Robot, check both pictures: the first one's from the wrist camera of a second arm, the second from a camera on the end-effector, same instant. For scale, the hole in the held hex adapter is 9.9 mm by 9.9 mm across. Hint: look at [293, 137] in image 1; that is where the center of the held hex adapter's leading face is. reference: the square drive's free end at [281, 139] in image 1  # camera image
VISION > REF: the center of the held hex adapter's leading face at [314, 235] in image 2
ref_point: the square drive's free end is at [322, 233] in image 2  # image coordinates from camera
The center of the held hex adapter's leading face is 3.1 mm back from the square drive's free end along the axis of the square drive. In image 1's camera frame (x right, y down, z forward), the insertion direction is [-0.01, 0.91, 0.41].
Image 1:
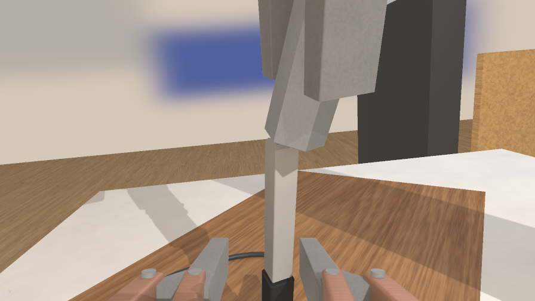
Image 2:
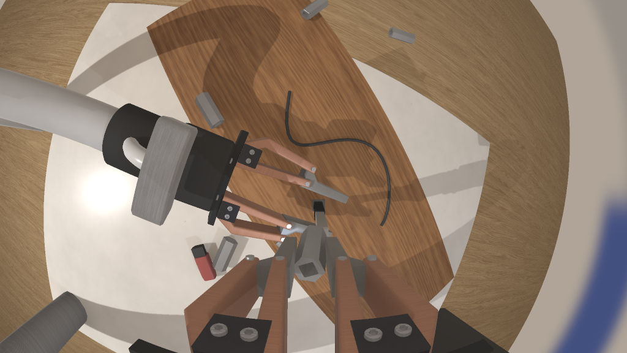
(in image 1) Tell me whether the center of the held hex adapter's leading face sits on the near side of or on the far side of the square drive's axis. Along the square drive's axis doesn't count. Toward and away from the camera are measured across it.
Near side
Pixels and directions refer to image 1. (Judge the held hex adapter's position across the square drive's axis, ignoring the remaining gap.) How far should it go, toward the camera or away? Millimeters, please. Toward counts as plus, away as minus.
-5.4 mm
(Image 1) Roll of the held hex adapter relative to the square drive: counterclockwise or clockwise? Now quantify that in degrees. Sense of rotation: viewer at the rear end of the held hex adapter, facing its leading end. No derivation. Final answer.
Counterclockwise, 23°
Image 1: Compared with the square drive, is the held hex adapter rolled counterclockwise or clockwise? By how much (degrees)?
Counterclockwise, 23°
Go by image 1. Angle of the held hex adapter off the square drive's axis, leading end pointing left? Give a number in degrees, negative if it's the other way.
+12
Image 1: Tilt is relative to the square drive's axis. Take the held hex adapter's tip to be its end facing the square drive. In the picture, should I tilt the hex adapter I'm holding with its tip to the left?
No
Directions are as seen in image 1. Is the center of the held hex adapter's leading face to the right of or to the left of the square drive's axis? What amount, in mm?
Right, 4.1 mm
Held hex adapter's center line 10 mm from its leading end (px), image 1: [301, 110]
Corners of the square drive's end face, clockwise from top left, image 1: [267, 137], [286, 134], [296, 142], [276, 145]
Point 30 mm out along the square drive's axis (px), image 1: [284, 52]
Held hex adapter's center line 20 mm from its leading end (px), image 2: [312, 248]
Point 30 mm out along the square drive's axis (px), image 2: [324, 246]
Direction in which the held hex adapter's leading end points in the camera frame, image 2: [0.09, -0.23, 0.97]
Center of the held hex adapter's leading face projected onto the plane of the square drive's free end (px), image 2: [314, 234]
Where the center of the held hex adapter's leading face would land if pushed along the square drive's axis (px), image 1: [293, 146]
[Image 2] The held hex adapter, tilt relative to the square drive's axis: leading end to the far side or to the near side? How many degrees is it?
Near side, 10°
